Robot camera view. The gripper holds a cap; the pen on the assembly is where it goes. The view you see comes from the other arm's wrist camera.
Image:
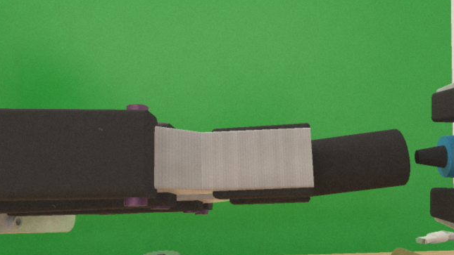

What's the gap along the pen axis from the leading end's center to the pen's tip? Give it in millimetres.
3.9 mm

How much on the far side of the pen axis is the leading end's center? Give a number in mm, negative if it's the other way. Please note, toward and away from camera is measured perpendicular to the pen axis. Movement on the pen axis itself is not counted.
0.2

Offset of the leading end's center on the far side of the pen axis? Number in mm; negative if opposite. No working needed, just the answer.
0.2

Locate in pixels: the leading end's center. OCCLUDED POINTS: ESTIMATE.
(400, 156)

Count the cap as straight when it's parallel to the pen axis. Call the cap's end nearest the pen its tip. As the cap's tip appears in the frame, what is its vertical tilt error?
Tip tilted up

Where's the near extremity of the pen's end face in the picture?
(418, 156)

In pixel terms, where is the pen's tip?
(416, 156)

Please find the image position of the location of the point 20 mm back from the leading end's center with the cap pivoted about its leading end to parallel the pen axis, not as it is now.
(318, 157)

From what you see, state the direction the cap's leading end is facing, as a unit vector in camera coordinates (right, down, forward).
[0.99, -0.13, -0.09]

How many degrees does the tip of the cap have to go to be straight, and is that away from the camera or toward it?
3°, toward the camera

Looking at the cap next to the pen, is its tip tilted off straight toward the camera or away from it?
Its tip is tilted off away from the camera.

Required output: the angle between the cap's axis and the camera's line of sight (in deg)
73°

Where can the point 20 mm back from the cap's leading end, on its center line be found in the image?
(319, 167)

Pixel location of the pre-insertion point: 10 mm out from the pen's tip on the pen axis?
(374, 157)

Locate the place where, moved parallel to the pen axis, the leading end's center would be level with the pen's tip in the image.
(416, 156)
